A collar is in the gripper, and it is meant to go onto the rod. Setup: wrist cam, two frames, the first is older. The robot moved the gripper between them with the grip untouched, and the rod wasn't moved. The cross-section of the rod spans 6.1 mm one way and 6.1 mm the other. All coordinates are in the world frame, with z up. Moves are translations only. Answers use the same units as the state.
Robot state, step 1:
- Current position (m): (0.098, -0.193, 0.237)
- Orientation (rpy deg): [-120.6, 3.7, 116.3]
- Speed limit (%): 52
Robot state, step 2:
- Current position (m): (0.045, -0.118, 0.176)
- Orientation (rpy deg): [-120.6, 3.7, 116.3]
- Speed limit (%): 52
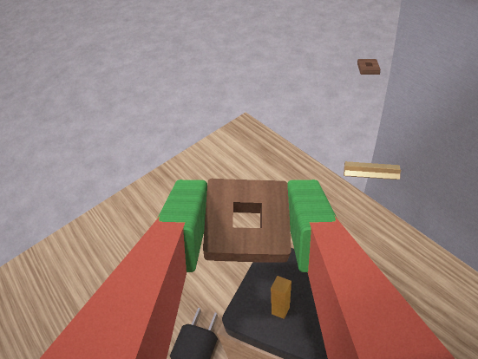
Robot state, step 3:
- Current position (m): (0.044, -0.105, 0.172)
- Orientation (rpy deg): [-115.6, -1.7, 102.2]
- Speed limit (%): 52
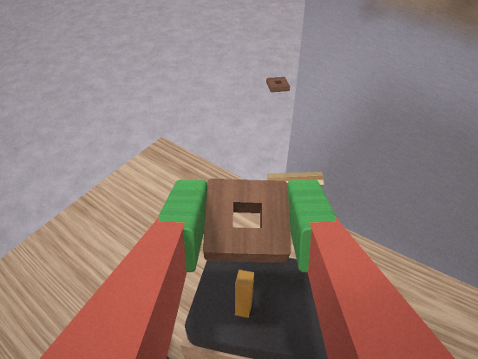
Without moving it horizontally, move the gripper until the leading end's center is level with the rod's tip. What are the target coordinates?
(0.044, -0.105, 0.139)
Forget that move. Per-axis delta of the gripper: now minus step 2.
(-0.001, 0.013, -0.004)
